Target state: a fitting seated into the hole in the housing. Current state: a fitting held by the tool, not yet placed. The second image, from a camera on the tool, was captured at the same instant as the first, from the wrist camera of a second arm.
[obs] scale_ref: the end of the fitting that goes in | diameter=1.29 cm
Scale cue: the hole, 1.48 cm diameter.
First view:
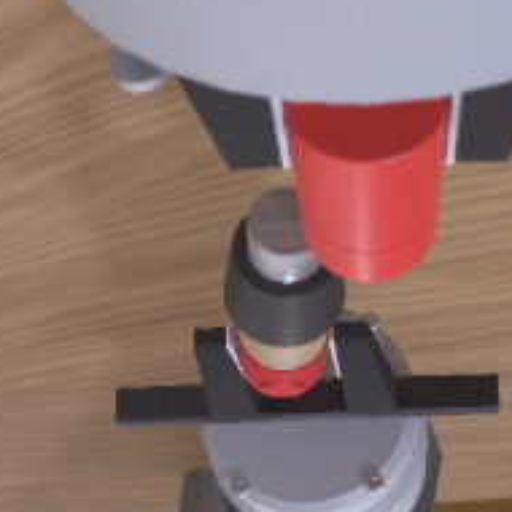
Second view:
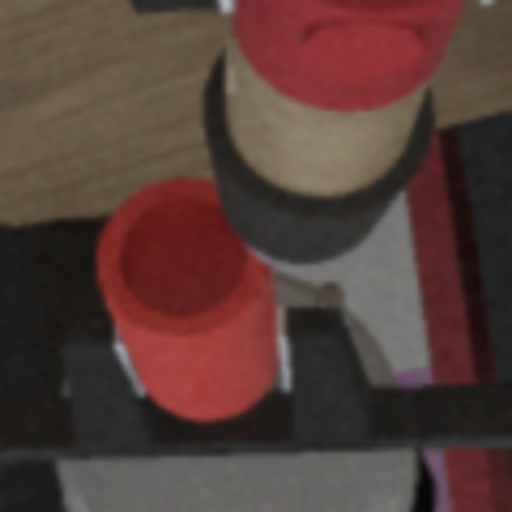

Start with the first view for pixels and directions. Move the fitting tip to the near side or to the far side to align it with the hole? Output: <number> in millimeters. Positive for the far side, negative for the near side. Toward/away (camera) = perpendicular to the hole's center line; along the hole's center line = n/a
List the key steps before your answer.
The first view: tip at (287, 219), hole at (370, 223)
The second view: tip at (293, 218), hole at (183, 256)
Let g be the gap along the axis, d the offset away from the first view's camera, and s the offset to the right in the first view
s ≈ -12.5 mm
In the first view it looks -1.0 mm out along the axis: 0.44 g - 0.9 d - 0.08 s = -1.0
In the second view it looks 0.9 mm out along the axis: 0.36 g + 0.88 d + 0.31 s = 0.9
Solving: g = 3.6 mm, d = 4.0 mm
Answer: -4.0
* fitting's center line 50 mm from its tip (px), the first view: (283, 330)
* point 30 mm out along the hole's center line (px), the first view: (372, 295)
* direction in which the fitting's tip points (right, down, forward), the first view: [0.09, -0.23, -0.97]
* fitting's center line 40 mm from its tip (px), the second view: (331, 59)
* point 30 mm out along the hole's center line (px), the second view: (155, 150)
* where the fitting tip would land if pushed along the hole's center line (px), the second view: (294, 229)
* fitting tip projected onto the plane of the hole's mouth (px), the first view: (285, 209)
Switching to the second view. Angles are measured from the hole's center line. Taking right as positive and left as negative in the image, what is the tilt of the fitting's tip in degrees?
-6°
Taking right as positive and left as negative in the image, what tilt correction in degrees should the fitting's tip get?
6°
